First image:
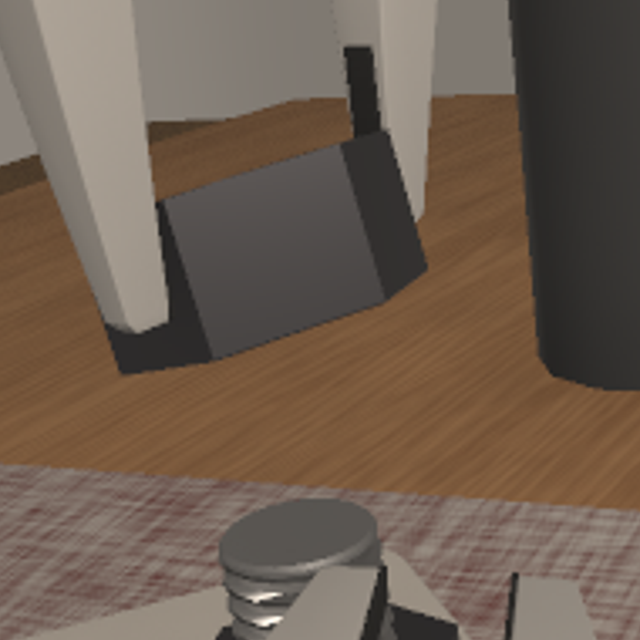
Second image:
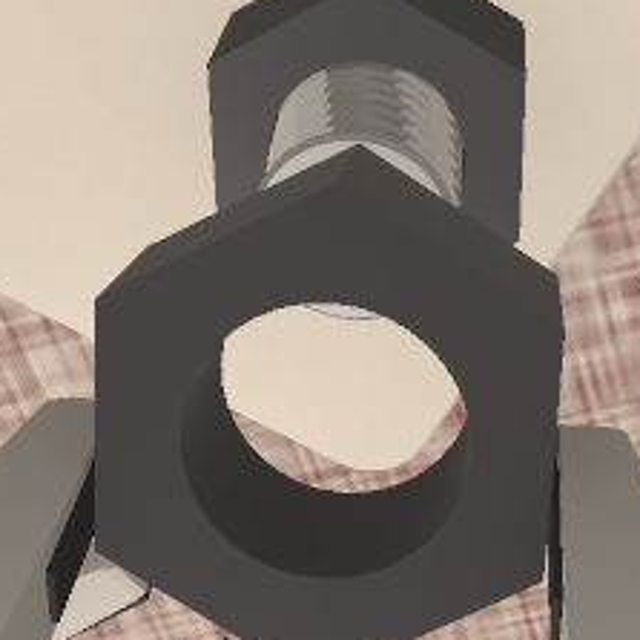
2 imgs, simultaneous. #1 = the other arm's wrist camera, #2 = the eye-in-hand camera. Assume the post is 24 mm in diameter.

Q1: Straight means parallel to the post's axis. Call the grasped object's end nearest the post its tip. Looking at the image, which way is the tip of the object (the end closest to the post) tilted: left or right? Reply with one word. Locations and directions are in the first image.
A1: right
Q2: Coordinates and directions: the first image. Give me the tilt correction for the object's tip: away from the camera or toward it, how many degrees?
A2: Away from the camera, 9.7°
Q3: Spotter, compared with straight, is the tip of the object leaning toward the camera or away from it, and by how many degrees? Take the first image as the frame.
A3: Toward the camera, 9.7°
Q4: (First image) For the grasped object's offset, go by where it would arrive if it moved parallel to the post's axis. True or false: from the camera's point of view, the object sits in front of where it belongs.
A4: False
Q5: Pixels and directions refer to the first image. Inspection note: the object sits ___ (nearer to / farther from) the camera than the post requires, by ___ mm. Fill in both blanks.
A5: Farther from, 0.9 mm
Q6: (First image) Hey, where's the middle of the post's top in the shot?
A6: [296, 530]
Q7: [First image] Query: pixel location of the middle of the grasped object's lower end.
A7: [276, 321]
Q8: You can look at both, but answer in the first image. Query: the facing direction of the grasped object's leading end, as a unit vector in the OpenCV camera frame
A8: [0.25, 0.91, 0.33]
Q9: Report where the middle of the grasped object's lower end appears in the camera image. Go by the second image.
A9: [348, 373]
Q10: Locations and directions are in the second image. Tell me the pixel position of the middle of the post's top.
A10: [353, 232]
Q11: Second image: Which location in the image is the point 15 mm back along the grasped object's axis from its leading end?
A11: [332, 423]
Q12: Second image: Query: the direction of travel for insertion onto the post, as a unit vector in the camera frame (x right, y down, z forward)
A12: [-0.01, -0.50, 0.86]
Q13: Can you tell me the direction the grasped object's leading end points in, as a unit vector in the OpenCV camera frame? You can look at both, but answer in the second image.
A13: [-0.01, -0.29, 0.96]
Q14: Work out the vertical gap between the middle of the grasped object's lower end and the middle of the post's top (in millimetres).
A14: 30.5
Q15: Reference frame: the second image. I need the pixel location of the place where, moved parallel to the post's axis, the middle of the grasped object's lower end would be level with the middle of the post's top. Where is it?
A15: [371, 236]
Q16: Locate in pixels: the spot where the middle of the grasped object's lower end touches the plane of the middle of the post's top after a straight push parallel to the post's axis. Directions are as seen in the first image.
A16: [308, 525]
